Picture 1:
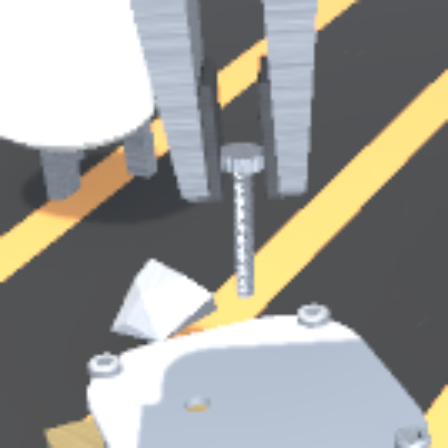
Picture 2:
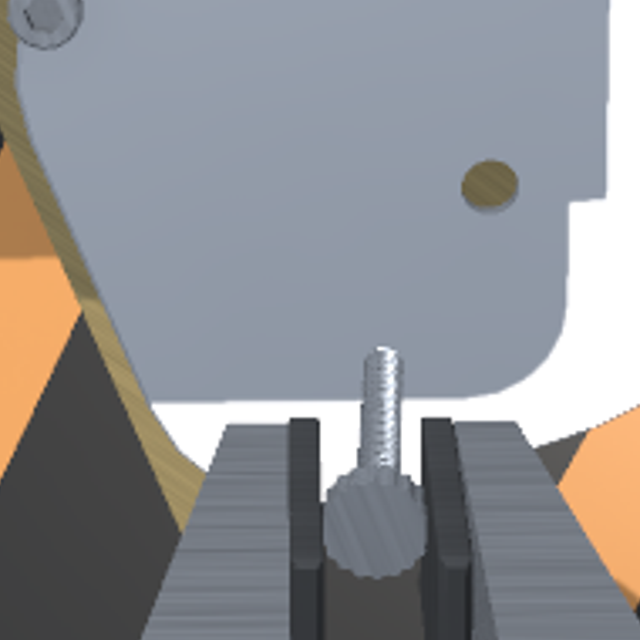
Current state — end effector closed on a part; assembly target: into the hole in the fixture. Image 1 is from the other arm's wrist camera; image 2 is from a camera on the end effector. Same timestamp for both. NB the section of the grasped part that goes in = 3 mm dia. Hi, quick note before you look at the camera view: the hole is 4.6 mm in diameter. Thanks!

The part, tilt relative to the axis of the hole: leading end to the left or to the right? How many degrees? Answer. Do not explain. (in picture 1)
Left, 4 deg

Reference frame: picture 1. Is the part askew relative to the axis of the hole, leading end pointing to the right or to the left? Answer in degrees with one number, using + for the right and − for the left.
-4

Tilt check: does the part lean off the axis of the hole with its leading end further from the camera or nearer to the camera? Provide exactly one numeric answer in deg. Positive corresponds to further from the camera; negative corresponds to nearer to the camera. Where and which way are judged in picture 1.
-1

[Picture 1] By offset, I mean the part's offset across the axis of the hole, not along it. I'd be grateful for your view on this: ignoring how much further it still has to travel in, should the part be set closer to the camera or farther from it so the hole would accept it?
closer

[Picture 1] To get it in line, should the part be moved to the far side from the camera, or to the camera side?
To the camera side, 7 mm.
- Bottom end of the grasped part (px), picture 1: (245, 294)
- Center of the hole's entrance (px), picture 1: (197, 404)
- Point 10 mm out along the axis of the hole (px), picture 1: (190, 352)
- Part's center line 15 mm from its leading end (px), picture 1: (243, 209)
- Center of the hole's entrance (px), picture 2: (490, 187)
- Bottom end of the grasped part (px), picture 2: (384, 363)
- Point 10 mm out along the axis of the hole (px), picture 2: (501, 232)
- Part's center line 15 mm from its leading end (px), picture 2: (378, 458)
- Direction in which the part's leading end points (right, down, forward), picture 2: [0.08, -0.36, 0.93]
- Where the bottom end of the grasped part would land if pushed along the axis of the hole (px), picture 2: (375, 284)
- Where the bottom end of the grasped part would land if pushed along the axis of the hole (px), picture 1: (253, 375)
